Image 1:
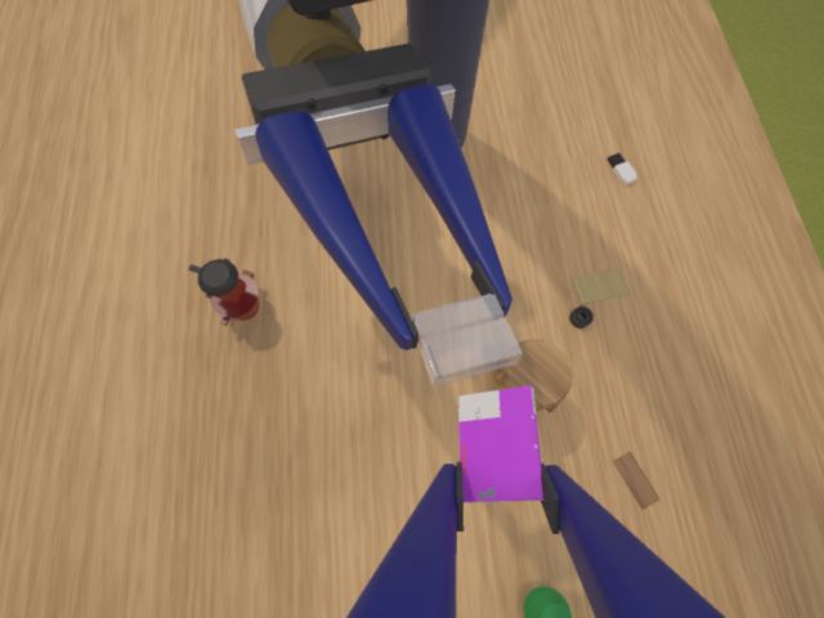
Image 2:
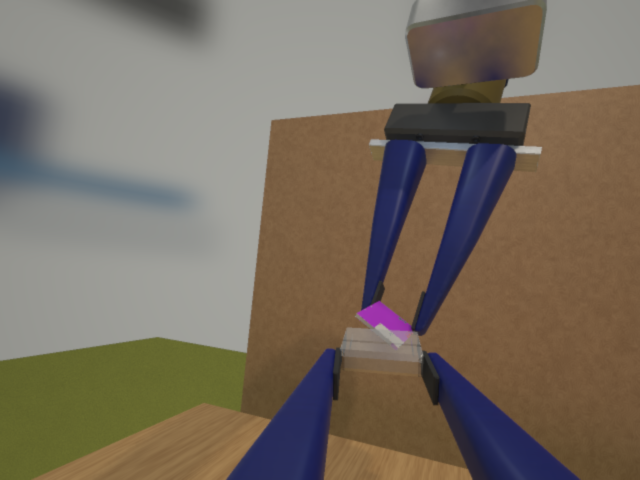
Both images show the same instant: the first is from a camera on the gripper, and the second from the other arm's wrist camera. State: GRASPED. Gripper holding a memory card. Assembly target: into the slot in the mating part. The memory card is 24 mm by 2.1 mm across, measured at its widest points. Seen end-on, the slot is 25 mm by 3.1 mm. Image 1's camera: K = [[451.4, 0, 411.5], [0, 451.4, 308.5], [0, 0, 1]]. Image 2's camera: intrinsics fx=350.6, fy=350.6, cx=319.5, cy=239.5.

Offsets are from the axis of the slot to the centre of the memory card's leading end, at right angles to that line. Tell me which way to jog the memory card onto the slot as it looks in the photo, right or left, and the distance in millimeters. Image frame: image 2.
Right, 2.4 millimeters

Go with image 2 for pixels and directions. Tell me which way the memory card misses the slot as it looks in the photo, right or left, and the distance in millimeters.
Left, 2.4 millimeters

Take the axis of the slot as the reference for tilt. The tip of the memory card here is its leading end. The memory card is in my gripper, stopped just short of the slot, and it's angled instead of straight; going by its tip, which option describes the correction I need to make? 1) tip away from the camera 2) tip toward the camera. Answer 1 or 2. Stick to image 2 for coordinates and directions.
1

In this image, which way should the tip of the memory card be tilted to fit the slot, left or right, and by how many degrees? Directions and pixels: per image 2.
Right, 18 degrees

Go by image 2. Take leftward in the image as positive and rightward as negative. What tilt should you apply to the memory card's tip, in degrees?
-18°

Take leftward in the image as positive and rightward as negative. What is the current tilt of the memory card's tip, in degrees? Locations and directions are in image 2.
18°
